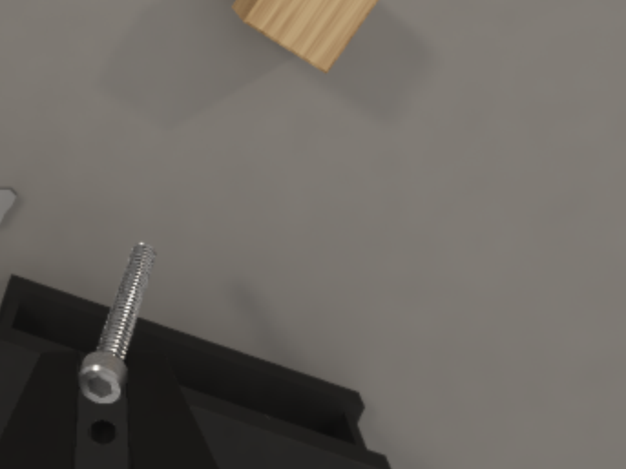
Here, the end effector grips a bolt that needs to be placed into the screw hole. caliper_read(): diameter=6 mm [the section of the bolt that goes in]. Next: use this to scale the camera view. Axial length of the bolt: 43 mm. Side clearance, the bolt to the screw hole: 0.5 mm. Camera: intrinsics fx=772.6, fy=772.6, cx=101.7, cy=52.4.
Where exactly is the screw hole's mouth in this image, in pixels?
x=102, y=433
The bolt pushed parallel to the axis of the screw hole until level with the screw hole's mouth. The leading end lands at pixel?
x=144, y=248
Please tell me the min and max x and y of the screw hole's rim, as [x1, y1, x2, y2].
[89, 421, 116, 445]
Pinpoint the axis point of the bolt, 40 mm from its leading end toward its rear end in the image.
x=103, y=376
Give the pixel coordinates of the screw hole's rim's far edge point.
x=101, y=445
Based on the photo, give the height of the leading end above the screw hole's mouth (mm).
2.0 mm
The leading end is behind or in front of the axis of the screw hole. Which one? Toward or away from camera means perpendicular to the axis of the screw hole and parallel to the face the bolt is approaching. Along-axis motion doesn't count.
In front
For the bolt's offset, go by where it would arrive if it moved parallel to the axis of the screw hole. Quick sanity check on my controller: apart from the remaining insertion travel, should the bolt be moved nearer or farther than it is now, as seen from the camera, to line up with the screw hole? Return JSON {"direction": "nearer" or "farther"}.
{"direction": "farther"}
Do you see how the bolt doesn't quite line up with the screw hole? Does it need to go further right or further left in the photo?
It needs to go further left.
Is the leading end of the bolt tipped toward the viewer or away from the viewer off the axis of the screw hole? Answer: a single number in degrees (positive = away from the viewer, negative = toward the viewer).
-12.4
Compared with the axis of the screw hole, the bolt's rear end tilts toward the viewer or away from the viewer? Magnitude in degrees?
Away, 12.4°
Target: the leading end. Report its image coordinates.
x=144, y=252
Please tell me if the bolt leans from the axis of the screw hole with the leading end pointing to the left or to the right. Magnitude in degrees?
Right, 10.0°
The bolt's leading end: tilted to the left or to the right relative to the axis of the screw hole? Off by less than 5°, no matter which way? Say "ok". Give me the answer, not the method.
Right
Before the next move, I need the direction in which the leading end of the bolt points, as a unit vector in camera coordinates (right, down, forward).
[0.25, -0.37, 0.89]
